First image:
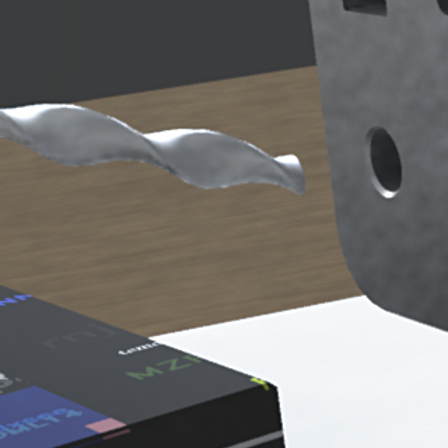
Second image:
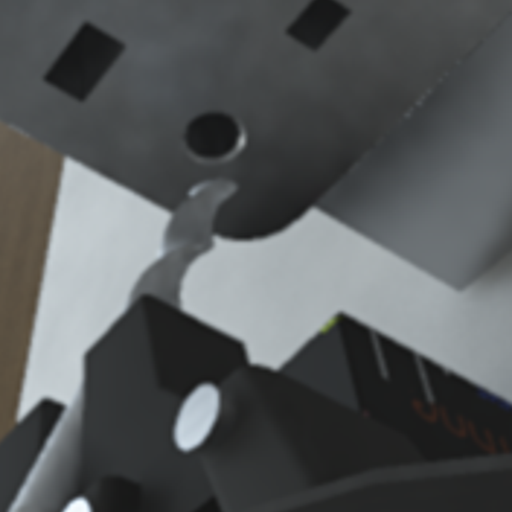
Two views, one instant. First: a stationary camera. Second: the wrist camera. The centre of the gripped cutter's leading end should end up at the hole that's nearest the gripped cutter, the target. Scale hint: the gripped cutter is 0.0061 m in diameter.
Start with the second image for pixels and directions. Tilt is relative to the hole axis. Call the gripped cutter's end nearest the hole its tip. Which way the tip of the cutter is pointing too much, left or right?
It points too much to the right.
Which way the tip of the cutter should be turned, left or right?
It should be turned to the left.
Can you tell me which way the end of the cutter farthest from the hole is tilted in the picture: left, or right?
Left
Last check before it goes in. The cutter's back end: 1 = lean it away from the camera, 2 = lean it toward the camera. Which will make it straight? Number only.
1
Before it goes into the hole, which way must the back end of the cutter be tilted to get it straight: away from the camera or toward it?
The back end must be tilted 14° away from the camera.
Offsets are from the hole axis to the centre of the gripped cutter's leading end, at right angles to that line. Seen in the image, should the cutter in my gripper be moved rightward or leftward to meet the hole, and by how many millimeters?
Rightward, 1 mm
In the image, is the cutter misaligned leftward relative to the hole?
Yes
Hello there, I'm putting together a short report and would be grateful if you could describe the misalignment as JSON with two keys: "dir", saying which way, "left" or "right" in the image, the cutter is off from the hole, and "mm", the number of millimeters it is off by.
{"dir": "left", "mm": 1}
